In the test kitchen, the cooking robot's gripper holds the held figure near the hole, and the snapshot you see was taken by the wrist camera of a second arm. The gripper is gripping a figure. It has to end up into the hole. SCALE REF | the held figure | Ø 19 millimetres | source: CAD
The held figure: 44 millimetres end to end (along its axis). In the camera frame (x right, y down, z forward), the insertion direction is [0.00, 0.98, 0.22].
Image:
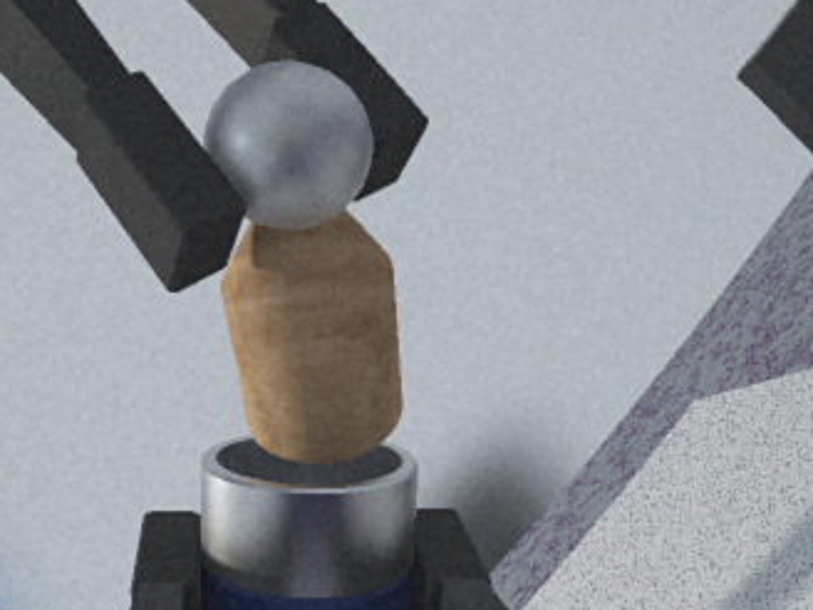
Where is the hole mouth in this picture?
(309, 457)
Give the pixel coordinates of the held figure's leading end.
(324, 411)
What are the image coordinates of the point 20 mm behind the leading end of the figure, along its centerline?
(306, 273)
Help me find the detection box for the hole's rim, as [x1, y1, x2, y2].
[215, 434, 402, 484]
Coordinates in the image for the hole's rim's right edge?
(402, 459)
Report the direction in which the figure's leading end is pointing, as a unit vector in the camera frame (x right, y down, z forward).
[0.17, 0.75, 0.64]
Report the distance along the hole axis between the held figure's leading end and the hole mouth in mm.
4.5 mm
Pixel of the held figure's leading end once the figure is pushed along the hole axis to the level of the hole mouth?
(323, 447)
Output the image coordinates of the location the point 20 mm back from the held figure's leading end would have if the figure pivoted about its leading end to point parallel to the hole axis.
(327, 245)
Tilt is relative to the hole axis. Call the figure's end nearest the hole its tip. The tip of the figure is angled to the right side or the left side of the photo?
It is angled to the right side.
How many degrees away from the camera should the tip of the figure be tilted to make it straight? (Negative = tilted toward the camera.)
-29°
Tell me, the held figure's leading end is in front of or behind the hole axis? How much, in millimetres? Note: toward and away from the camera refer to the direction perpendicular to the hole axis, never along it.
4.6 mm behind
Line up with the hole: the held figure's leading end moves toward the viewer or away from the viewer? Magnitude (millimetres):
4.6 mm toward
